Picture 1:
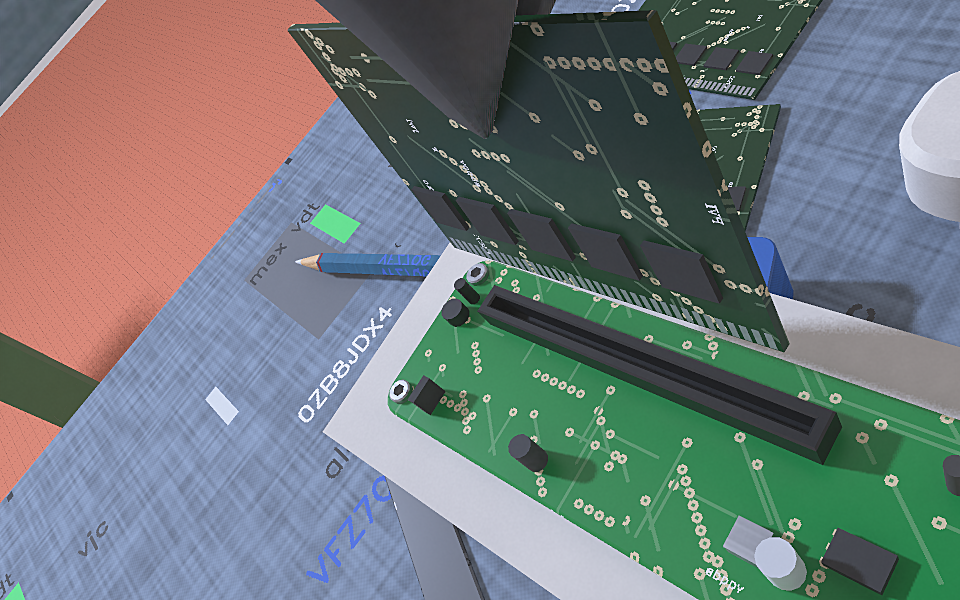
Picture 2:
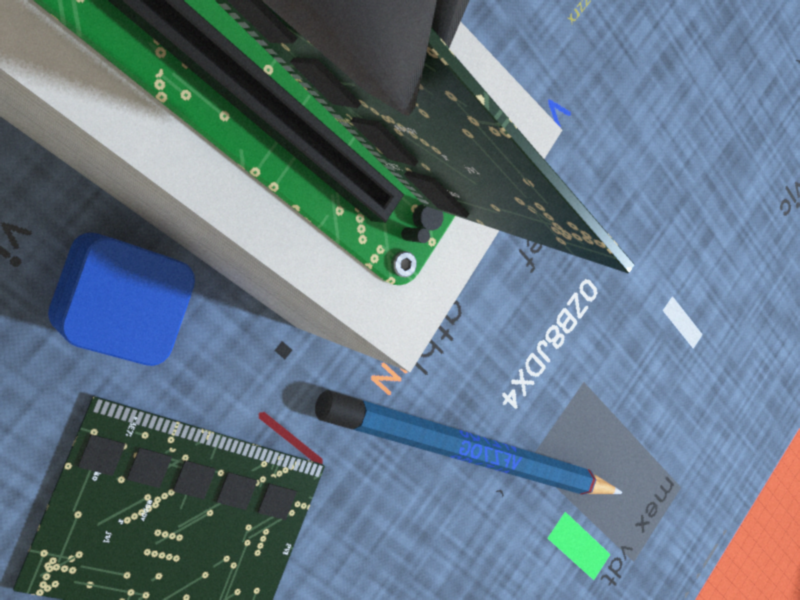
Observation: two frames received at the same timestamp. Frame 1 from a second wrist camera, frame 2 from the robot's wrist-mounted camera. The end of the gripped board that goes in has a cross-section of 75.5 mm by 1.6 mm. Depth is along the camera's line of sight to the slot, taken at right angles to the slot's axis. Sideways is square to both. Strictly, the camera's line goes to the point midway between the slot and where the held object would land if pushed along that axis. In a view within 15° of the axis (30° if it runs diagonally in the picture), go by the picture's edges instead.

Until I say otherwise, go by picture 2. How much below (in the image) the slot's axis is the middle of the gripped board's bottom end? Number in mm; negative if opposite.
-1
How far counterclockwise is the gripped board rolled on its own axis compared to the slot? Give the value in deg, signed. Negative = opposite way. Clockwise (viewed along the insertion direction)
-1
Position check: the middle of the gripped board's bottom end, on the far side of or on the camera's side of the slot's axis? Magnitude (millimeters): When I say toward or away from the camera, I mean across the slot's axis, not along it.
camera's side, 2 mm
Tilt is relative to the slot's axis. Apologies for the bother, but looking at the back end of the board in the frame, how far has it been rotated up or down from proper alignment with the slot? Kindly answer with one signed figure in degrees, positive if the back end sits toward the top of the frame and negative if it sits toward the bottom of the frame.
-8°
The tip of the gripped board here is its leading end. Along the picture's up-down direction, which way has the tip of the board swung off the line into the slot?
Upward
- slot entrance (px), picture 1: (625, 352)
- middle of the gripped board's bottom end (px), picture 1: (588, 286)
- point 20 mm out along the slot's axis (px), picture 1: (586, 302)
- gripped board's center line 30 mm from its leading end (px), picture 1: (510, 164)
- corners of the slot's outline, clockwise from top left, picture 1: (496, 295), (813, 416), (805, 431), (489, 305)
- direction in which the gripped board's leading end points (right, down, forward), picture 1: [0.48, 0.61, 0.63]
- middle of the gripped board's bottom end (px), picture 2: (287, 65)
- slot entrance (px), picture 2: (251, 83)
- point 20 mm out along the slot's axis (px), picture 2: (289, 72)
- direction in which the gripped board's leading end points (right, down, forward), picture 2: [-0.48, -0.26, 0.84]
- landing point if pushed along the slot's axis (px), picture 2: (238, 79)
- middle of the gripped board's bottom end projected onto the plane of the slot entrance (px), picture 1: (637, 351)
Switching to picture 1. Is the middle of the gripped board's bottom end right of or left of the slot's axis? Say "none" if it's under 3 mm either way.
none
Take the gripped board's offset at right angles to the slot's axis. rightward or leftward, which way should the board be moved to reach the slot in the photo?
leftward
